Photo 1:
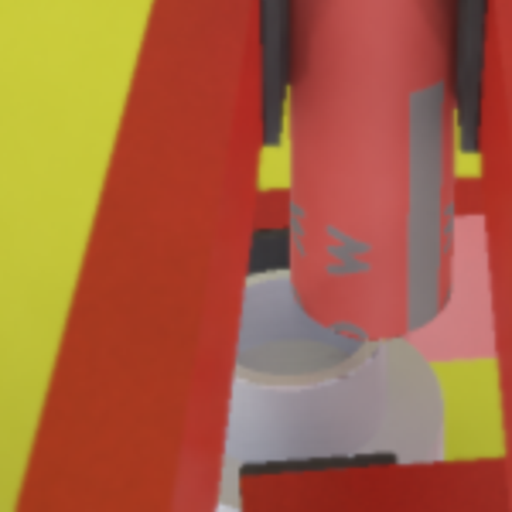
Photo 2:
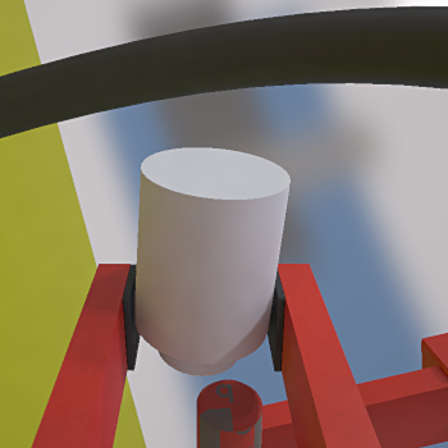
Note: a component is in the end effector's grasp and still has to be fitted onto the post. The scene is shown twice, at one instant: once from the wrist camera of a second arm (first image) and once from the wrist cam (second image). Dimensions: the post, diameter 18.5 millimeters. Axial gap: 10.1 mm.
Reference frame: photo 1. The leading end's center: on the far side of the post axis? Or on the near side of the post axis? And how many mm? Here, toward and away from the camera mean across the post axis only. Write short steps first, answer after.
Photo 1: leading end at [290, 323], post at [371, 296]
Photo 2: leading end at [198, 346], post at [229, 398]
Let g be the gap along the axis, d the offset away from photo 1's camera, and s the offset to the right in photo 1
s ≈ -9.6 mm
In photo 1 it looks 3.3 mm out along the axis: 0.79 g - 0.61 d - 0.02 s = 3.3
In photo 2 it looks -9.3 mm across the axis (right is positive): -0.99 d + 0.15 s = -9.3
Solving: g = 10.1 mm, d = 7.9 mm
=> 7.9 mm to the far side

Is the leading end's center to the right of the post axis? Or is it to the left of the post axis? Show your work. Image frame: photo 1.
Leading end at [290, 323], post at [371, 296]
Gap along the axis ≈ 10.1 mm
Pushed straight on, it lands at [289, 251]
Its miss has a component of 81.3 px left
Scale that way ≈ 8.48 px/mm
Offset = 81.3 / 8.48 = 9.6 mm
=> Left

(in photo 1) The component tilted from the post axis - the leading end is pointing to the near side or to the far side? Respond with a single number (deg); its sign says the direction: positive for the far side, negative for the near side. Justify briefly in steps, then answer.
Leading end at [290, 323]
10 mm back along its center line: [291, 398]
If it were straight, that would be at [291, 393]
The difference has a component of 5.3 px to the near side
At about 6.04 px/mm, that's 5.3 / 6.04 = 0.9 mm
Its rear end leans asin(0.9 / 10) = 5° that way, so its leading end points to the far side
=> 5

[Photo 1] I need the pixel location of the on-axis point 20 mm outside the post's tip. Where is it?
[370, 442]

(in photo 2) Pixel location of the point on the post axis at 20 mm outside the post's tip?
[230, 338]

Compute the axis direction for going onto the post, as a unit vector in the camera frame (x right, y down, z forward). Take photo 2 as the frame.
[0.02, 0.95, 0.33]

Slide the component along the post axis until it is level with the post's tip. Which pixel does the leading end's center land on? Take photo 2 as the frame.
[198, 375]

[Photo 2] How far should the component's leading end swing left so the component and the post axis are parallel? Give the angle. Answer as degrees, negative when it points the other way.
-5
